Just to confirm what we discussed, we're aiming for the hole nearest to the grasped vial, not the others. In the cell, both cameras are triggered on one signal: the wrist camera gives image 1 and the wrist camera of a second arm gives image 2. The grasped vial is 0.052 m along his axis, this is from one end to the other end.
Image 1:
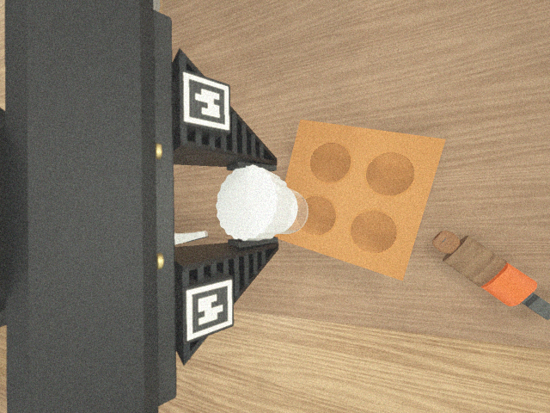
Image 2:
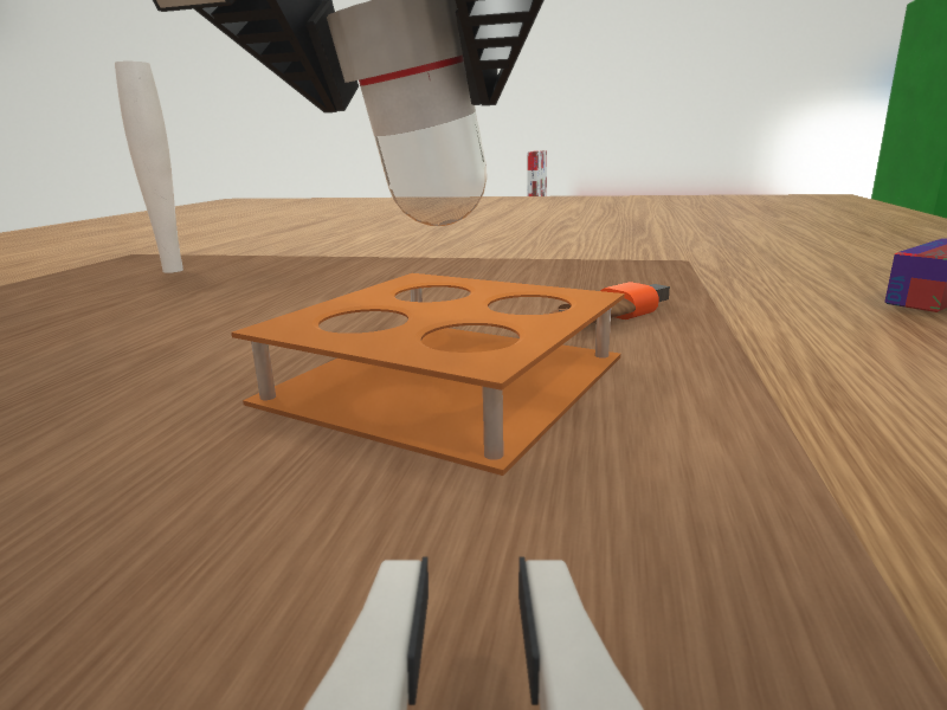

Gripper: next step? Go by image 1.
Swing the grasped vial's rear end 10 degrees right and 8 degrees down in the image, pivoting on its tip. Shift the grasped vial 7.5 mm right and 2.9 mm down in the image. Then guide it straight in.
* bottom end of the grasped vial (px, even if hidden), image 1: [295, 213]
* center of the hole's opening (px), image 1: [315, 215]
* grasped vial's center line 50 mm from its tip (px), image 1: [246, 202]
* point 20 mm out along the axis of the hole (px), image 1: [310, 217]
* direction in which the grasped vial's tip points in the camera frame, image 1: [0.50, 0.14, 0.85]
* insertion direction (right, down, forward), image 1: [0.34, 0.00, 0.94]
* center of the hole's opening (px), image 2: [470, 334]
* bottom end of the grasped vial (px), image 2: [448, 222]
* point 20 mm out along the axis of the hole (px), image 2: [468, 266]
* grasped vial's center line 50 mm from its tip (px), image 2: [398, 9]
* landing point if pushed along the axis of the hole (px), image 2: [453, 341]
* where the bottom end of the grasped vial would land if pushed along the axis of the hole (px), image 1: [305, 211]
